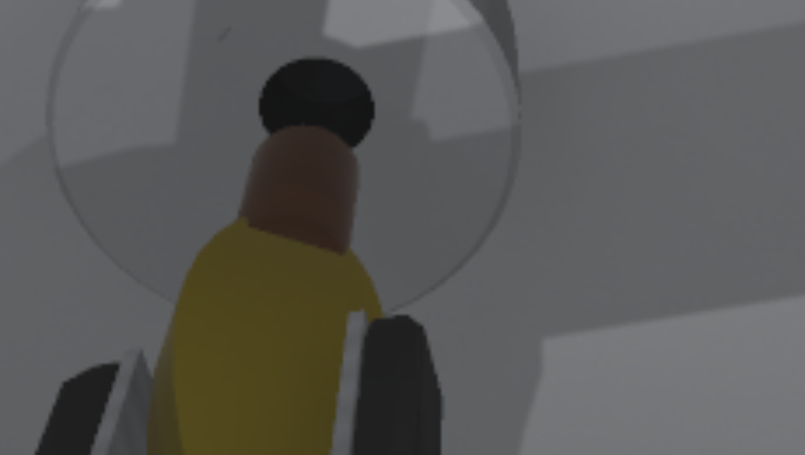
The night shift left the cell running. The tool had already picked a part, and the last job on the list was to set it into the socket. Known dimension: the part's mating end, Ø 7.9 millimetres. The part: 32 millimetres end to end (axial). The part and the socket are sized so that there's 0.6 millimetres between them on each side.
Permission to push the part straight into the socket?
Yes. It's lined up and straight, so slide it straight in.

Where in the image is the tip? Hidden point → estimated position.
(305, 170)

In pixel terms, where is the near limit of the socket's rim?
(326, 58)

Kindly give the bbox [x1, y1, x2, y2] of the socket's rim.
[259, 57, 374, 158]

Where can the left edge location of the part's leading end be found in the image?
(252, 160)

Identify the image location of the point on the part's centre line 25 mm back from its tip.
(255, 425)

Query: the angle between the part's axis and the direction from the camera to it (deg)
34.1°

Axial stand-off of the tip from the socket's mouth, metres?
0.008 m

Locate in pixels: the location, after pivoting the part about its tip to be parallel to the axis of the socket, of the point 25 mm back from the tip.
(255, 425)

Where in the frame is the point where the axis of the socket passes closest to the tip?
(305, 166)

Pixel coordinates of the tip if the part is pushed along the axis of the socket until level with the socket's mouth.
(317, 112)
